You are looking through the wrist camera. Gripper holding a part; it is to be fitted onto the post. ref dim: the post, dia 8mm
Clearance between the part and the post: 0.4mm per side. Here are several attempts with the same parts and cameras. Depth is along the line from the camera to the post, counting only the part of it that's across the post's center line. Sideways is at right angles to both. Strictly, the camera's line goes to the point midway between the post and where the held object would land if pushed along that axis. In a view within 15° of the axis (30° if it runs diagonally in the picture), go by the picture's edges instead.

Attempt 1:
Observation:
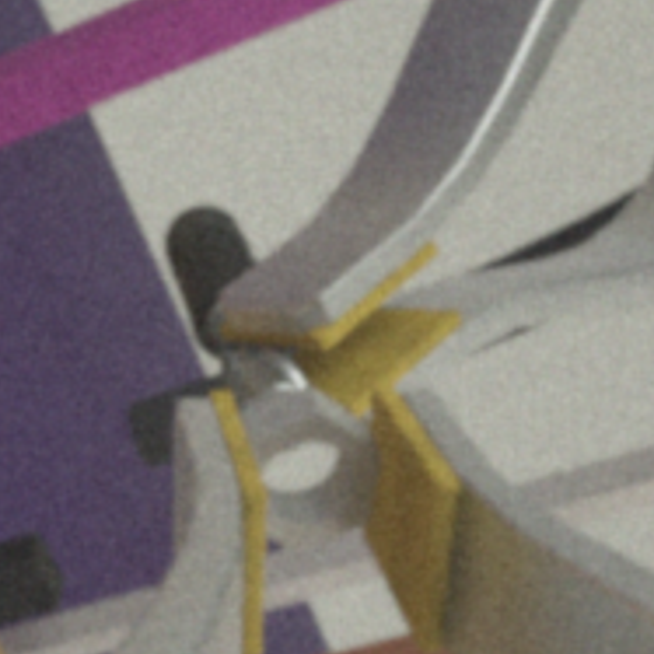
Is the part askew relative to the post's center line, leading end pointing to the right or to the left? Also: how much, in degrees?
0 degrees
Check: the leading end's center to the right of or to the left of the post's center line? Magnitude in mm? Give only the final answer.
0 mm

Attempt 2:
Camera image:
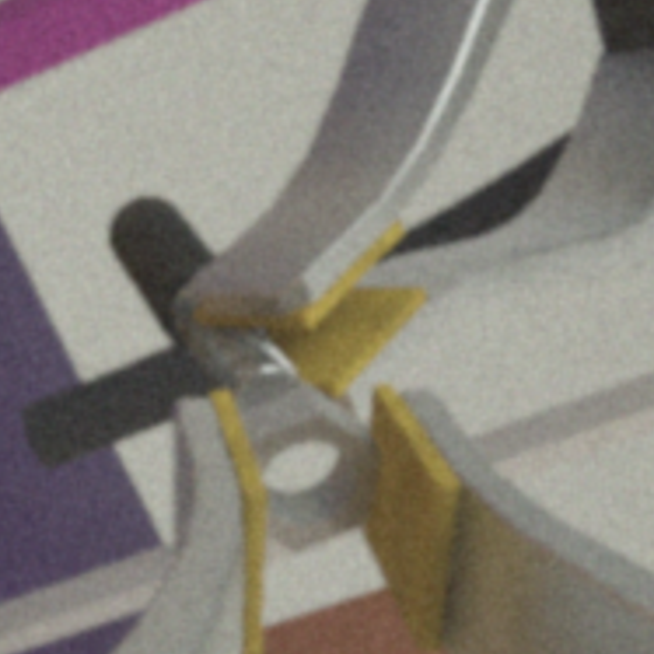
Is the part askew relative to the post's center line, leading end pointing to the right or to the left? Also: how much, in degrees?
Right, 6 degrees
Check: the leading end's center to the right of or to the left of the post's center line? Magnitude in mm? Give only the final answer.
Left, 1 mm
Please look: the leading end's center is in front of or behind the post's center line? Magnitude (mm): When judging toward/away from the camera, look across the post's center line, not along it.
Behind, 1 mm

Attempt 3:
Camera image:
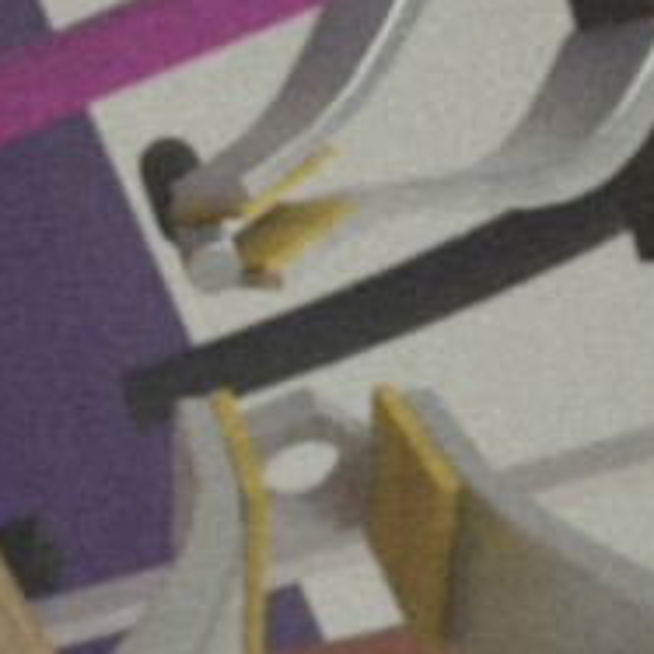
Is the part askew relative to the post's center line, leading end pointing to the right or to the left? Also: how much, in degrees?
0 degrees
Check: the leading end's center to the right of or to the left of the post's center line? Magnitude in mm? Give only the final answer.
0 mm
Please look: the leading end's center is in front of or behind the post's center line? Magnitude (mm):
0 mm

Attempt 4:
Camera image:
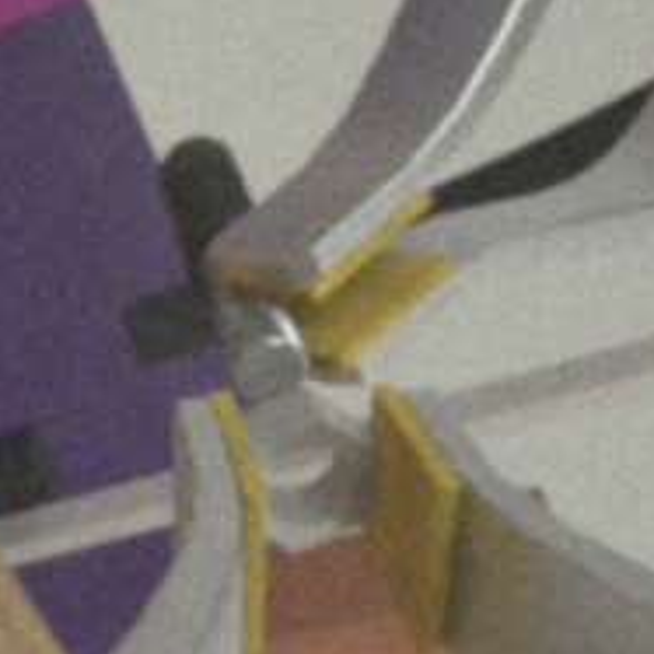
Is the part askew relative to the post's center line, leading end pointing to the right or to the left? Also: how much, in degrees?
Left, 3 degrees
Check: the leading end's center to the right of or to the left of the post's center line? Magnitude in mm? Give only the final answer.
Left, 1 mm
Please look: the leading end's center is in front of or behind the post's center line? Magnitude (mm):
Behind, 2 mm

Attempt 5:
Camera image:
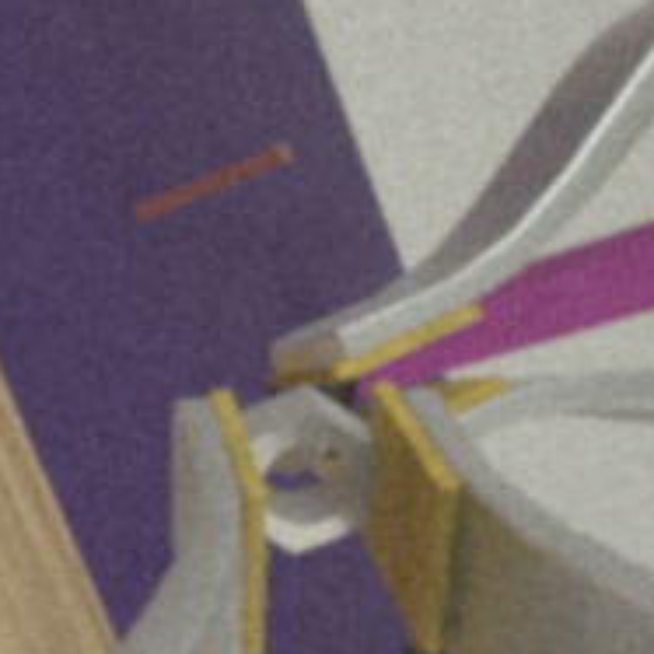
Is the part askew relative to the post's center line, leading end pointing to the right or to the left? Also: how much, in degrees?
Left, 17 degrees
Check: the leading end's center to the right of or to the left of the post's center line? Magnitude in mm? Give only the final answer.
Right, 2 mm
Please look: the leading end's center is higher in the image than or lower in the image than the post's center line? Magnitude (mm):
Higher, 2 mm

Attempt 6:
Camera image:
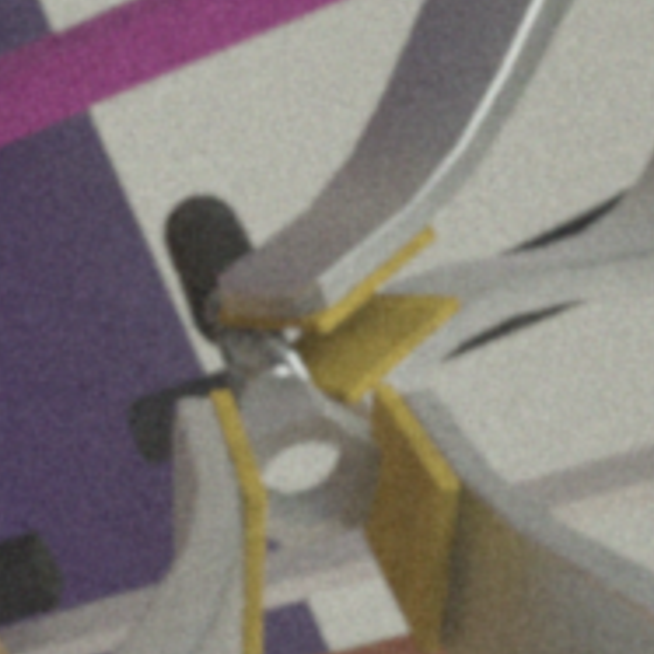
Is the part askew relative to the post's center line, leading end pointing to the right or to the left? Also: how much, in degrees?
0 degrees
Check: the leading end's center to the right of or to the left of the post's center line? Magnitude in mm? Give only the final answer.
Left, 1 mm
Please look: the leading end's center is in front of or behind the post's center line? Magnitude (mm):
Behind, 1 mm

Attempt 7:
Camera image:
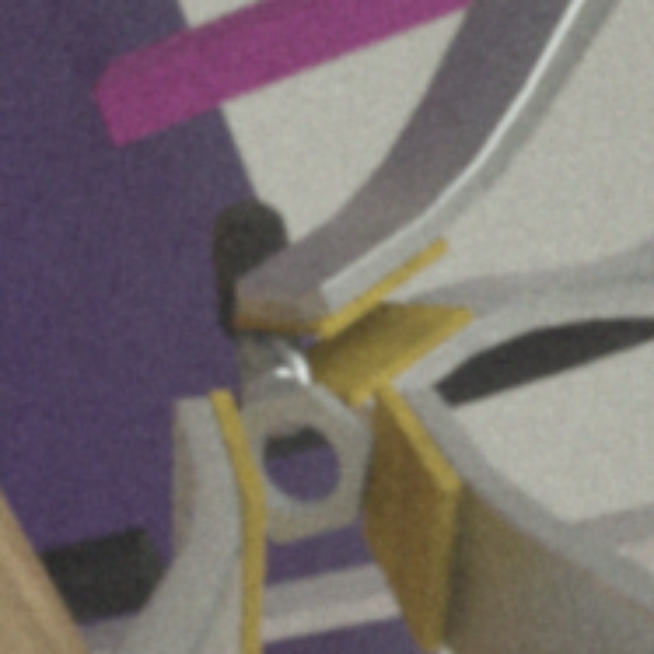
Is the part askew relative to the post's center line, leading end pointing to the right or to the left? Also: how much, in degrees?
Right, 12 degrees
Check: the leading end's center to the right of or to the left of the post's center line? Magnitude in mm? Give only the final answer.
Right, 2 mm
